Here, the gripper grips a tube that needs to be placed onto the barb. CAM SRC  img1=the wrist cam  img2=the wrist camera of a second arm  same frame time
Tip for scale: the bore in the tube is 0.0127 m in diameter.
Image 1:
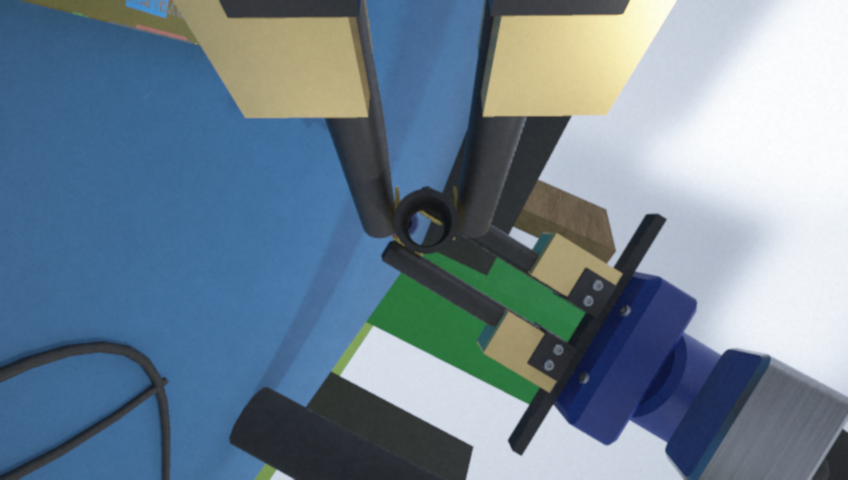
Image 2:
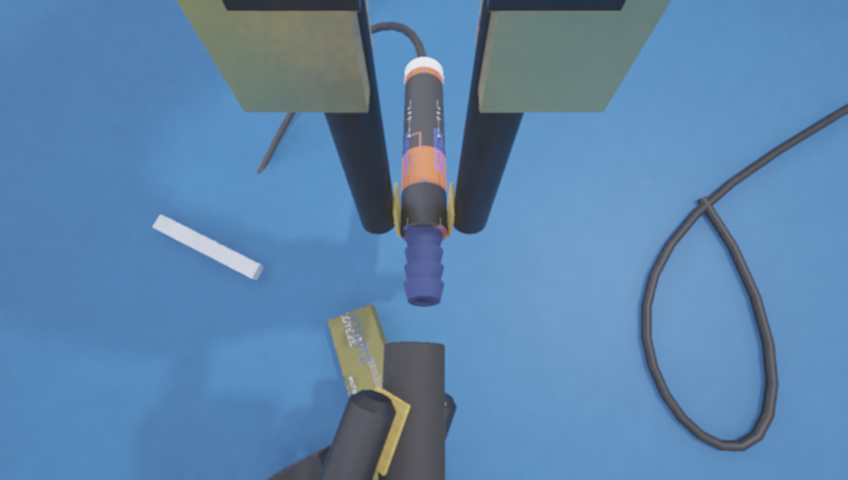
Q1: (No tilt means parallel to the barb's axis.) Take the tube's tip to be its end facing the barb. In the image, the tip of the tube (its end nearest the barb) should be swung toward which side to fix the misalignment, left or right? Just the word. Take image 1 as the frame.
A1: left
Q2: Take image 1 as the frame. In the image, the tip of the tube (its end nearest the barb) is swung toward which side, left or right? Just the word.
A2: right
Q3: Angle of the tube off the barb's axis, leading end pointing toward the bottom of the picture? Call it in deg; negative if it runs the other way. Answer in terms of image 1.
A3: +5
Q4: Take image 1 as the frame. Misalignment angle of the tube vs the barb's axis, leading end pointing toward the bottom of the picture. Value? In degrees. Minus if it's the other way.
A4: +5
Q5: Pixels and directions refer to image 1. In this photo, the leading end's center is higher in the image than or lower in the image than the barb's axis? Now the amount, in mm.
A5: Lower, 1.2 mm
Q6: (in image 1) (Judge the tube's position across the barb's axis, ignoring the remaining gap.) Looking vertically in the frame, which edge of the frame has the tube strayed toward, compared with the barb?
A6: The bottom edge
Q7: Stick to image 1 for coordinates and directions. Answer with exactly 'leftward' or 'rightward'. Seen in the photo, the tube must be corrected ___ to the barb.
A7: leftward
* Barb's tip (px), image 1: (404, 223)
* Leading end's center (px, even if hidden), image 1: (426, 227)
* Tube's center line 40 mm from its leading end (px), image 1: (426, 222)
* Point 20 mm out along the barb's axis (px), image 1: (408, 225)
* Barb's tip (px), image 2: (424, 301)
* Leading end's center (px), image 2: (414, 344)
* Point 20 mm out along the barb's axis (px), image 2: (424, 372)
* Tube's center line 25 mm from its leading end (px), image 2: (412, 451)
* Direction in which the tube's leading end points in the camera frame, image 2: [0.01, -0.94, 0.34]
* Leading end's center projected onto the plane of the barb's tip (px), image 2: (415, 293)
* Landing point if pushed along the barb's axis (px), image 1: (421, 226)
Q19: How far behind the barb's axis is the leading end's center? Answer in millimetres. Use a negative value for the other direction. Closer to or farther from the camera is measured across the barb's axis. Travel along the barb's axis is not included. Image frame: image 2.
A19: -6.3
